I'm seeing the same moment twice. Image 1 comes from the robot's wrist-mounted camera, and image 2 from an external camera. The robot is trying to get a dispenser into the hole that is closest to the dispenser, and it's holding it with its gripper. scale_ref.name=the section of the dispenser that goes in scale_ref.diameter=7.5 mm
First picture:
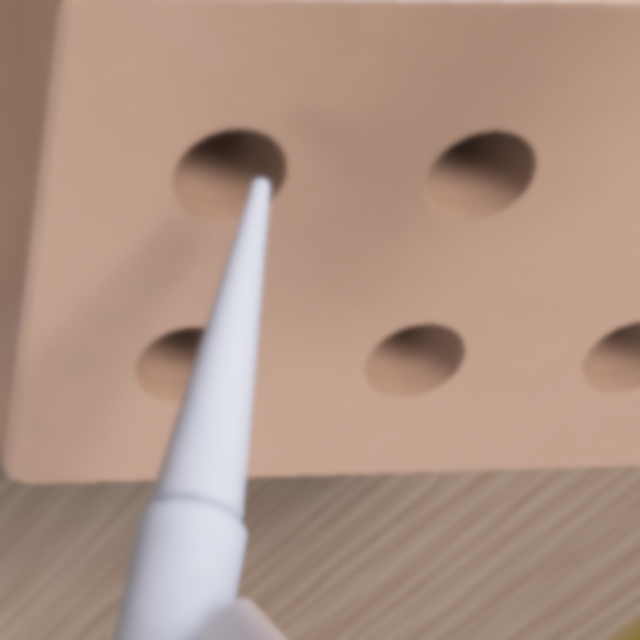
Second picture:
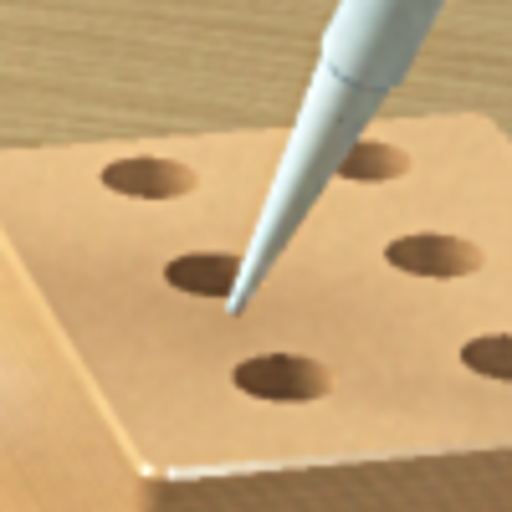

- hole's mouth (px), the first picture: (229, 176)
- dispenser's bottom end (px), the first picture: (260, 184)
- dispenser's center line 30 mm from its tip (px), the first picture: (199, 490)
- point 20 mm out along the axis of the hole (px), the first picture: (274, 333)
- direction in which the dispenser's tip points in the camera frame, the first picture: [0.19, -0.90, 0.40]
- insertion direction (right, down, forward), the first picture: [-0.15, -0.80, 0.58]
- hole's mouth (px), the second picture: (284, 378)
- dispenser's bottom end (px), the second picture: (234, 310)
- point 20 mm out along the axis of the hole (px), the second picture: (295, 193)
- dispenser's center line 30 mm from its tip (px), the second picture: (350, 84)
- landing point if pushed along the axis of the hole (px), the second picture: (230, 382)
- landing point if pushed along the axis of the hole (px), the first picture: (243, 125)

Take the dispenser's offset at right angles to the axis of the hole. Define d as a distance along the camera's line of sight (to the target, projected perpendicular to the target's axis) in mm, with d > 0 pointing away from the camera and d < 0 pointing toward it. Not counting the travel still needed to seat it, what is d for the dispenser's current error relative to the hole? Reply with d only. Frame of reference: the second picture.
-2

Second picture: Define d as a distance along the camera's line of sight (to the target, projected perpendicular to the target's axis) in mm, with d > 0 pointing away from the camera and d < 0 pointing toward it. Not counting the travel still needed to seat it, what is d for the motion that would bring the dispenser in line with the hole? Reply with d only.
2

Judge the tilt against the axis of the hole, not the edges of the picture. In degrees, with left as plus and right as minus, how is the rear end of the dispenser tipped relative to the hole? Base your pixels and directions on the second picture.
-19.5°

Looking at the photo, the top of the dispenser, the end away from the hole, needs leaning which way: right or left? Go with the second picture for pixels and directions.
left

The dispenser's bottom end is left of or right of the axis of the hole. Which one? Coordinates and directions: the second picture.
left

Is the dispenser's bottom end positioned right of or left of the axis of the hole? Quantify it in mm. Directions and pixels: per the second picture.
left, 5 mm

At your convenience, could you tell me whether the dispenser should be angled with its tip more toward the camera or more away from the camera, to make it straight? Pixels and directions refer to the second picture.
Toward

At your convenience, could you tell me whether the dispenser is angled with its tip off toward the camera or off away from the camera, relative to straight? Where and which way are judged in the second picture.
Away
